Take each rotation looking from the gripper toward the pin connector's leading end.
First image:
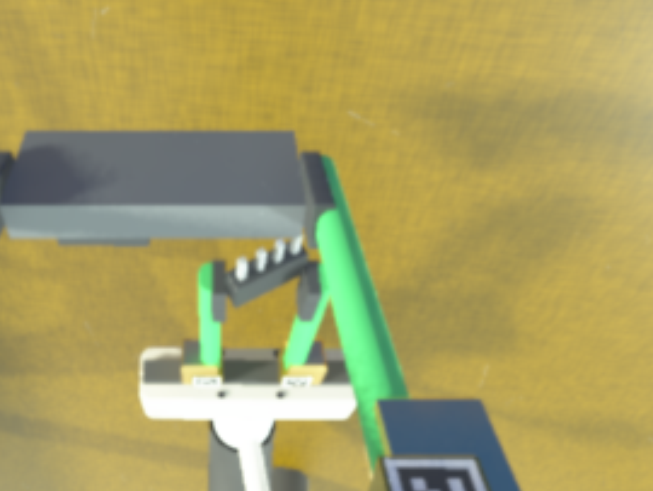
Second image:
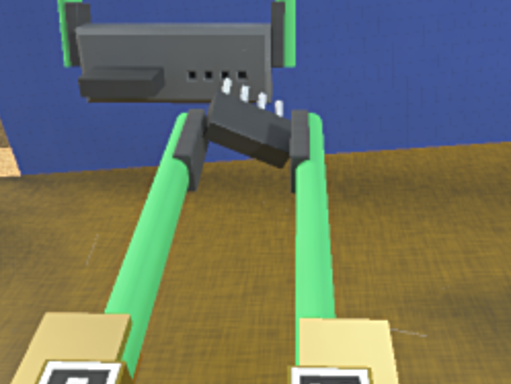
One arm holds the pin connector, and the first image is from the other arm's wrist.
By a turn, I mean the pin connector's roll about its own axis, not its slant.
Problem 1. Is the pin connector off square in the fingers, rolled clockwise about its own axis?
yes
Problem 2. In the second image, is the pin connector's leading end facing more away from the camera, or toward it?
away
